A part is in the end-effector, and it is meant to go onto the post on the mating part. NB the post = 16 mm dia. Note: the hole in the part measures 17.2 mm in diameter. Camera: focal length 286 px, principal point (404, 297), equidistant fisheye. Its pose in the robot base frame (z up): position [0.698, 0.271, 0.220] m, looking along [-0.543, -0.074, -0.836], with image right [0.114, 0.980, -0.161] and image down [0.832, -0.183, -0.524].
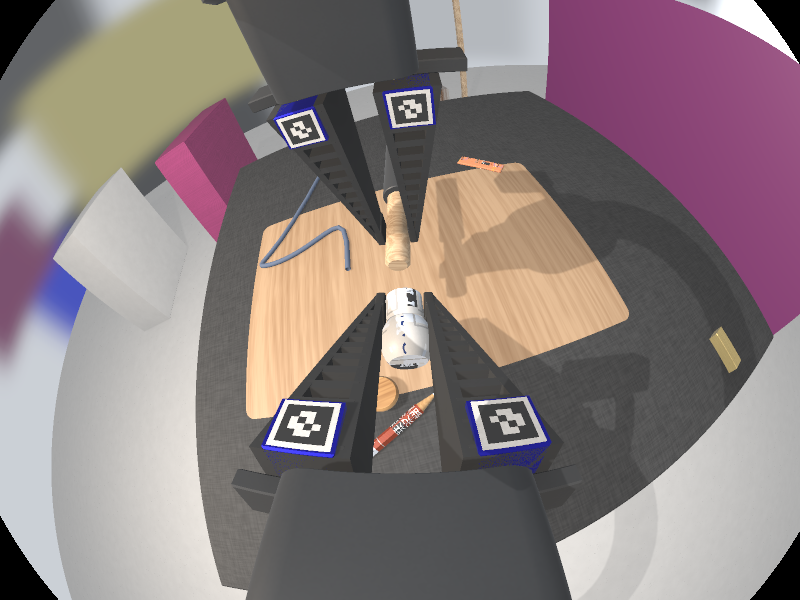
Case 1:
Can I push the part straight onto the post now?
Not yet. Tilt the part's rear end 3° to the left and 7° away from the viewer, pivoting on its leading end. Shift the part 0.0033 m to the left and 0.0041 m away from the viewer. Then push it straight on.
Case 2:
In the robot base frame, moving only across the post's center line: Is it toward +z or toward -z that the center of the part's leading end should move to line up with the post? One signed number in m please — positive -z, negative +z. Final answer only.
0.0034
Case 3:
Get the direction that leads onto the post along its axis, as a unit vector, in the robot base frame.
[-0.99, 0.12, 0.08]
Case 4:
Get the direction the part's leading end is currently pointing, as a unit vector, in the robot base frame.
[-1.00, 0.04, -0.04]
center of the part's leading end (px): (403, 298)
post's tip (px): (397, 265)
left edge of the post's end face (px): (388, 265)
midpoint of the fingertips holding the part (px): (404, 305)
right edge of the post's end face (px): (407, 265)
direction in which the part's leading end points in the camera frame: [-0.07, -0.82, 0.57]
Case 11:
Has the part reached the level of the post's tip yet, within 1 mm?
no
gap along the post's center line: 0.0249 m
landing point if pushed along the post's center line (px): (403, 261)
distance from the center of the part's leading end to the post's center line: 0.0053 m
